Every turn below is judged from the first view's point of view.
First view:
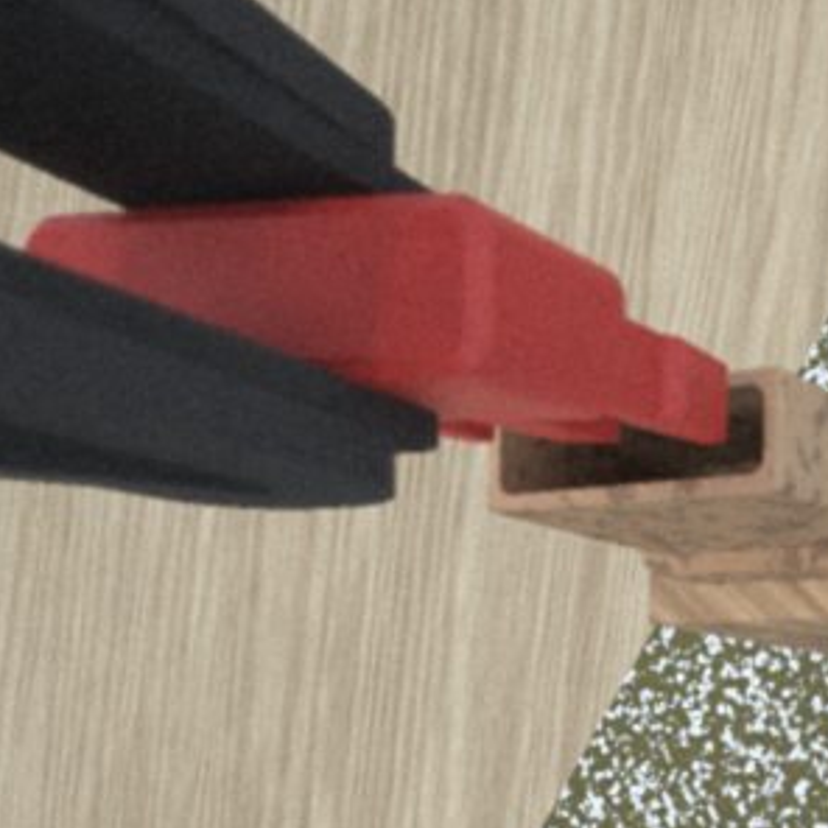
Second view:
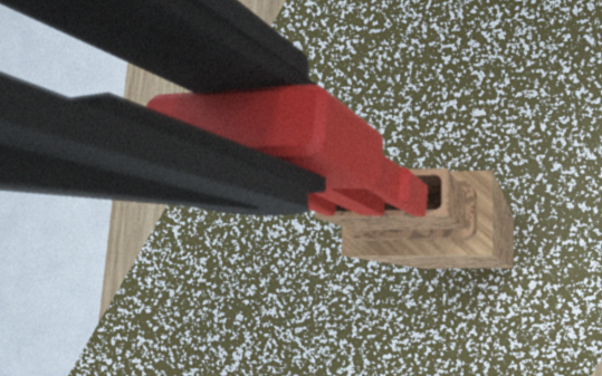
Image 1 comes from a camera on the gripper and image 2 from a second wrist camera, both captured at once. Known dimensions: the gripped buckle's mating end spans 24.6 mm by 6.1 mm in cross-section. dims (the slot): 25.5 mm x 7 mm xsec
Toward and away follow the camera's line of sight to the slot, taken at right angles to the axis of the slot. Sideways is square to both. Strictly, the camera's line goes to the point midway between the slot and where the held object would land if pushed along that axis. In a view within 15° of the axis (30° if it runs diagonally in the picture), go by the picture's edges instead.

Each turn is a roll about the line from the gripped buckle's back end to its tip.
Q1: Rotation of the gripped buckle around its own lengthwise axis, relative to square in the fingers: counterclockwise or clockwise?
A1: clockwise
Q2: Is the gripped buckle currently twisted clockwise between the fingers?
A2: yes
